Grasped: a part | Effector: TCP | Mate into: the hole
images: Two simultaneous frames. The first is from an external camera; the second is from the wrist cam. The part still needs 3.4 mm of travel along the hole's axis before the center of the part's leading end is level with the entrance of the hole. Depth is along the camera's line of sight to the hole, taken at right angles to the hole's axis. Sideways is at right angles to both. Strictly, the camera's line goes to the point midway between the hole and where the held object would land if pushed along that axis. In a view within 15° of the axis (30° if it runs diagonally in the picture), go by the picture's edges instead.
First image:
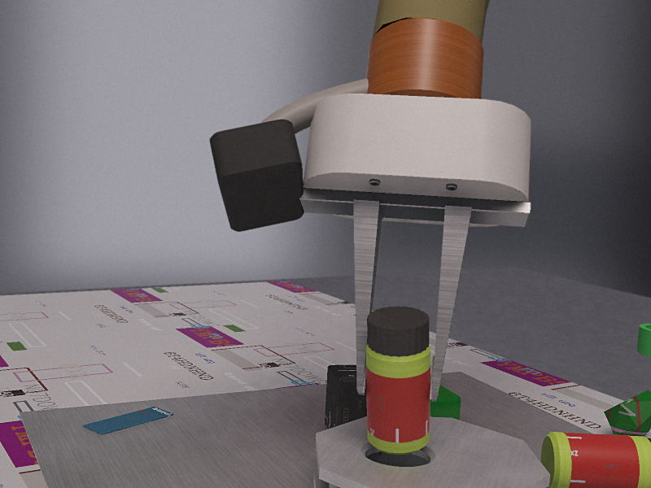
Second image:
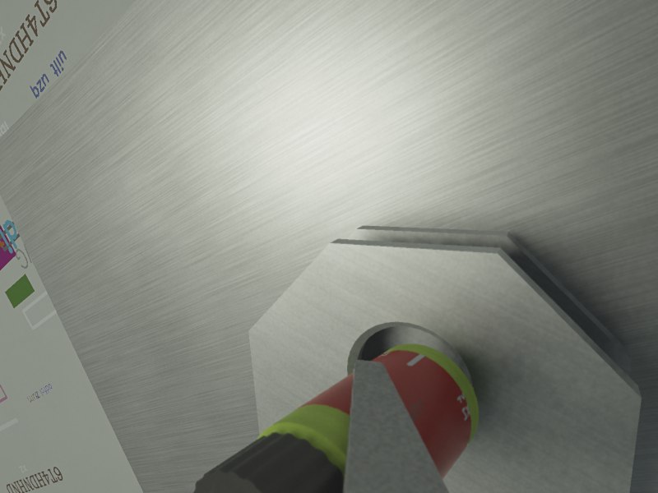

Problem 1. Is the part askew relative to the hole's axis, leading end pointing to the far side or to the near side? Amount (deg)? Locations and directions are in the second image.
0°
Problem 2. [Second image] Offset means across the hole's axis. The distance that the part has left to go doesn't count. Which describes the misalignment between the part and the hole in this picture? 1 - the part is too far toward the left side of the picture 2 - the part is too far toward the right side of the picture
2
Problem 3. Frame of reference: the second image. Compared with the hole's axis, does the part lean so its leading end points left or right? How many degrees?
Right, 11°
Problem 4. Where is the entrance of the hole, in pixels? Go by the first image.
(398, 452)
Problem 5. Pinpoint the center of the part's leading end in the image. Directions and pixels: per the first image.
(398, 440)
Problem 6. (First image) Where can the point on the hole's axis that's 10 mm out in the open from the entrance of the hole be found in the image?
(399, 430)
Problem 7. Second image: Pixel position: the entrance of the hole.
(406, 382)
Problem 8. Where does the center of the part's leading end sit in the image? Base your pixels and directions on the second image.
(424, 396)
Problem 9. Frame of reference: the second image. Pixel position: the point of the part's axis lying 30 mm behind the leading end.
(357, 458)
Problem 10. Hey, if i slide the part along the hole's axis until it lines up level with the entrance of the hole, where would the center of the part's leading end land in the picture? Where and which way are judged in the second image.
(428, 389)
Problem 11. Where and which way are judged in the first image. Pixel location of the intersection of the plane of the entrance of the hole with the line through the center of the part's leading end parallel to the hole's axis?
(398, 447)
